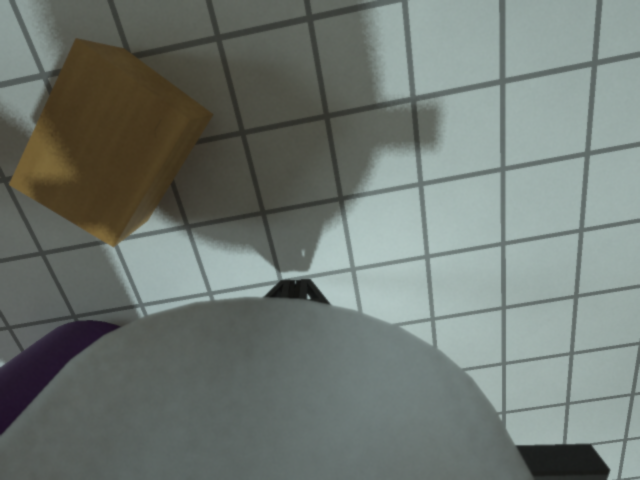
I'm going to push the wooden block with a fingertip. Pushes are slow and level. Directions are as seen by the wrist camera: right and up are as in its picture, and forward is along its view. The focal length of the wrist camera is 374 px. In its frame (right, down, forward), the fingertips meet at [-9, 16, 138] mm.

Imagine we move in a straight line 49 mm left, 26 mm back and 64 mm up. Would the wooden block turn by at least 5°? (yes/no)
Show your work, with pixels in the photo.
The push goes from [296, 284] to [127, 79].
In the photo, it goes mostly up.
The center of mass is at [118, 147]. Projected to the push's height, it's at [127, 144].
The push's line passes right of the center of mass.
Pushing up, right of the center of mass, turns it counterclockwise.
Answer: yes
